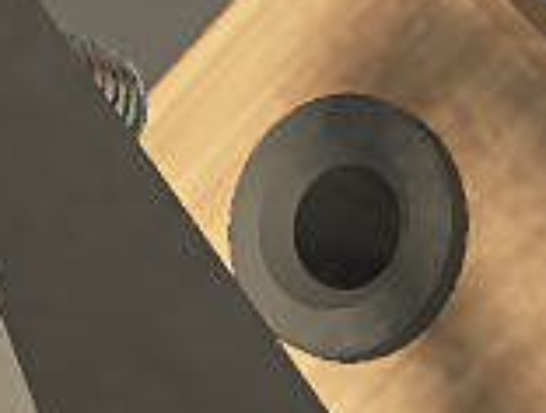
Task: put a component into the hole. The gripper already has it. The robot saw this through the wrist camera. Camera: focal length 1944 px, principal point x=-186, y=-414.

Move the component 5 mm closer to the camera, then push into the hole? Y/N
No. That move goes the wrong way. Tilt the component's back end 8.7° farther from the camera, pivoting on its leading end. Move the component 5 mm farther from the camera. Then push it straight in.
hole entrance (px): x=331, y=219
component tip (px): x=95, y=112
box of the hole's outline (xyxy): [278, 157, 386, 283]
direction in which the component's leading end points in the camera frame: [0.63, 0.40, 0.66]
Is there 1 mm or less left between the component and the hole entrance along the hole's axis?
no
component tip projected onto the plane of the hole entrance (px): x=380, y=245
